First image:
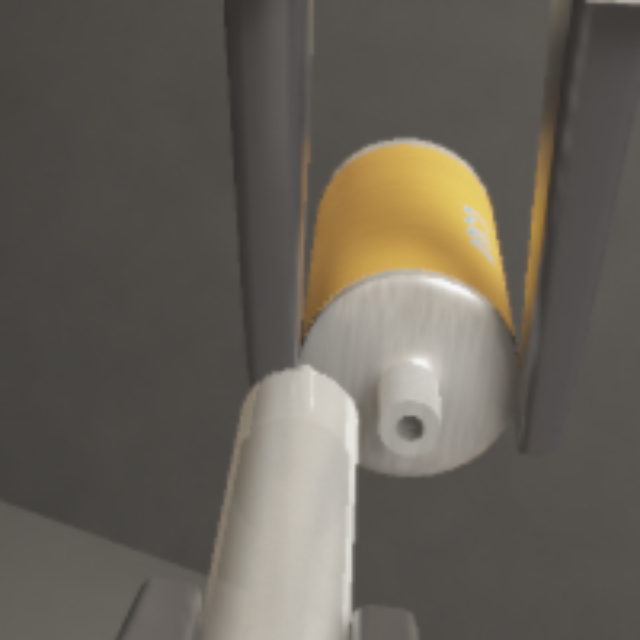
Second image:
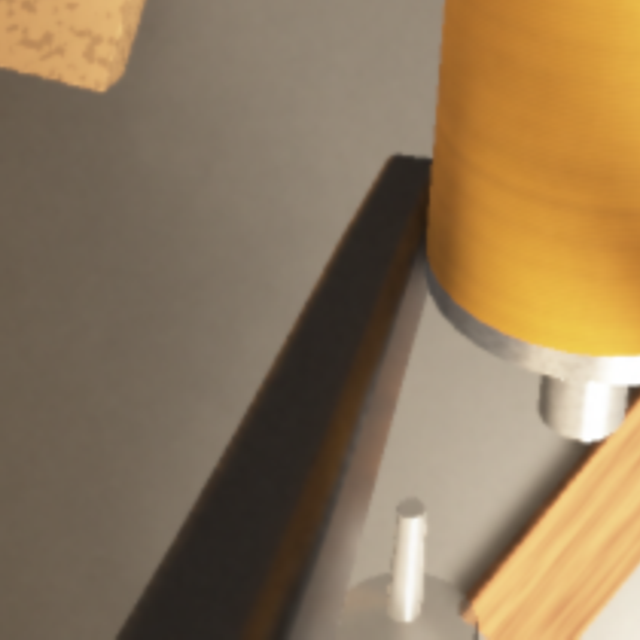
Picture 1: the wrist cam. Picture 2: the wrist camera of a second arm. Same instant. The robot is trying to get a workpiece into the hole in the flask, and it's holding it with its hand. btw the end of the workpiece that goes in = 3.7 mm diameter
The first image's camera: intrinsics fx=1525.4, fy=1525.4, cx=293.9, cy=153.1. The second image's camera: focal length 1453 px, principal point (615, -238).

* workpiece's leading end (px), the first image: (304, 373)
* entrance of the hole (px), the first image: (409, 428)
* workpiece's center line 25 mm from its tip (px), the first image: (295, 455)
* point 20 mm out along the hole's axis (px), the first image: (411, 495)
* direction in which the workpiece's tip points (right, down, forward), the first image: [0.06, -0.31, 0.95]
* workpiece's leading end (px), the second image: (411, 508)
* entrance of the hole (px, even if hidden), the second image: (581, 409)
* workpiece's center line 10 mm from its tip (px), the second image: (405, 587)
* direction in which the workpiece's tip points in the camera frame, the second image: [0.10, -0.97, -0.24]
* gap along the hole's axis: 0.57 cm
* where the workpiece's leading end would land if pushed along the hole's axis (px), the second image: (415, 462)
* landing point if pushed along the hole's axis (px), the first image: (306, 356)
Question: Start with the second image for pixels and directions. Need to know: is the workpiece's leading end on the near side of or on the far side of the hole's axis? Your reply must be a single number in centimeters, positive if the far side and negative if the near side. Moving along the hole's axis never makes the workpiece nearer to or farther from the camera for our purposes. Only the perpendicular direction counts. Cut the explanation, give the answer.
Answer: -1.02
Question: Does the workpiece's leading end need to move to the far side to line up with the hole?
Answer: yes
